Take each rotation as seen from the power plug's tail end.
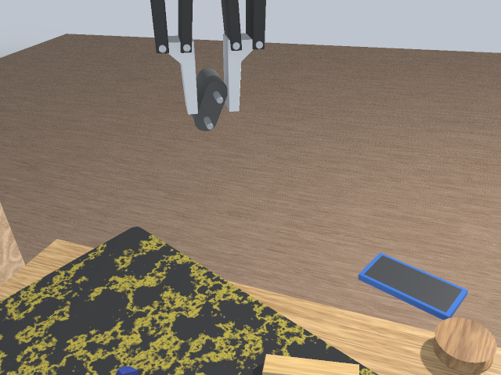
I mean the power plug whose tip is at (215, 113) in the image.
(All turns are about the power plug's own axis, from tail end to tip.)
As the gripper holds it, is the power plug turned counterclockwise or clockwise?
Counterclockwise
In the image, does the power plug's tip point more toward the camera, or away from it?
Toward
